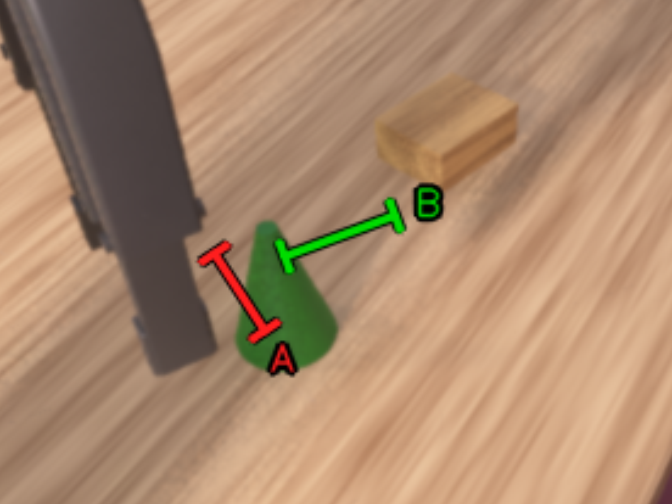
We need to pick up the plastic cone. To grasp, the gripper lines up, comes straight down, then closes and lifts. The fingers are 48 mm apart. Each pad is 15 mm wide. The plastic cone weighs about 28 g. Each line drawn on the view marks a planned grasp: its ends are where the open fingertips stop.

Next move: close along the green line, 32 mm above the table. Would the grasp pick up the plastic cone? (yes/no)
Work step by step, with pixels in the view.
Open fingertips: (284, 256) and (394, 215)
Way in: a finger hits the plastic cone at (267, 220).
Answer: no
